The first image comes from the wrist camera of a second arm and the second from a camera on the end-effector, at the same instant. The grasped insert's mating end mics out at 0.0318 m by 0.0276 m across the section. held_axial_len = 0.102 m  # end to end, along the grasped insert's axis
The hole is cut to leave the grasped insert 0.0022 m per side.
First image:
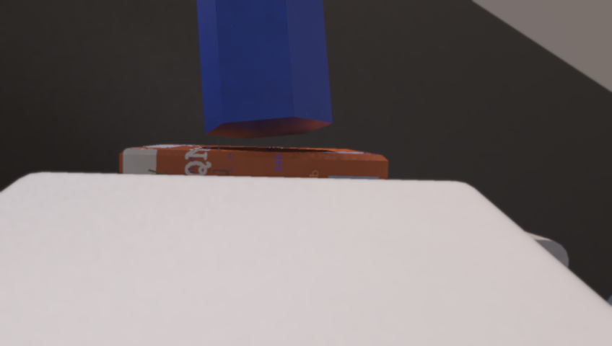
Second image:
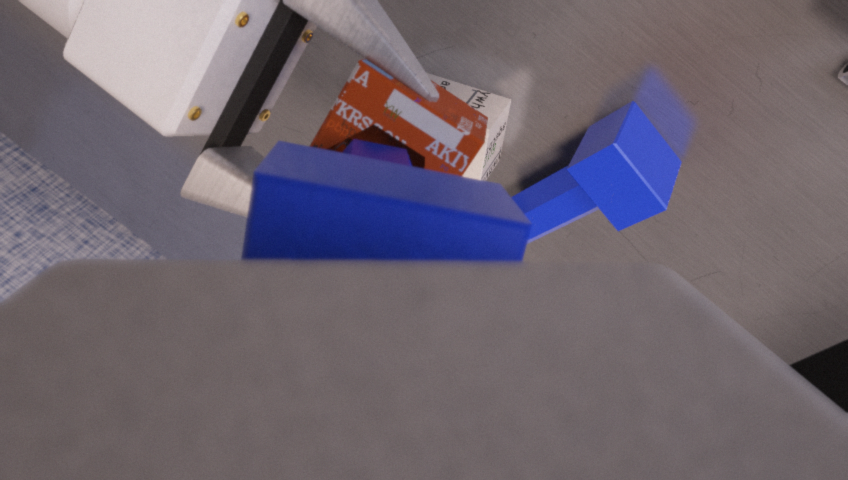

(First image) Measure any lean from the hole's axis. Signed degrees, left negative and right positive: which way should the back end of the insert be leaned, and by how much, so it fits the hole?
+5°
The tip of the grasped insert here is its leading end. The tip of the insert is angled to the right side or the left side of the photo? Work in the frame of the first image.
It is angled to the right side.
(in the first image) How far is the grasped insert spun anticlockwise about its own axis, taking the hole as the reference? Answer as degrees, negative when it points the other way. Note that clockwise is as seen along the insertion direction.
20
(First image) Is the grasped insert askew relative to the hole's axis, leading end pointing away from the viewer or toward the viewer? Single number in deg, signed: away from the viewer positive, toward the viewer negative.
-8
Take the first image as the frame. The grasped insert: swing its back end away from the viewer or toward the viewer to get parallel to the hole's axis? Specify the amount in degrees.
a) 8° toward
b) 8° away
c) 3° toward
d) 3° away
a
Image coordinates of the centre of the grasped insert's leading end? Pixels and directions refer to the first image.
[268, 128]
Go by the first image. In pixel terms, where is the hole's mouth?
[267, 149]
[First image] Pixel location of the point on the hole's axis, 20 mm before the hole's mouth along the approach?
[269, 67]
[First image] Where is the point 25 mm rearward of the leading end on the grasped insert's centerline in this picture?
[261, 30]
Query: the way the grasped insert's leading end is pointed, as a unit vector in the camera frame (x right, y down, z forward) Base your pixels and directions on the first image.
[0.08, 0.99, -0.06]
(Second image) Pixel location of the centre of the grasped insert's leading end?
[371, 188]
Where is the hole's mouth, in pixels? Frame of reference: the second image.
[372, 183]
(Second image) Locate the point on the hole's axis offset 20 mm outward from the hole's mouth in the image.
[360, 198]
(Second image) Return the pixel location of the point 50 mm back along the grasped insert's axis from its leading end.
[371, 236]
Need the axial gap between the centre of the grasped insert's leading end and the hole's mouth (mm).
5.0 mm
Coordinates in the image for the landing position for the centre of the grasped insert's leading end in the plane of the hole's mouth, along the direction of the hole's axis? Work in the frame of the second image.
[374, 184]
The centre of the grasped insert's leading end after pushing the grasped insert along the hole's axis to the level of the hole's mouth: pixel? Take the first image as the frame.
[267, 149]
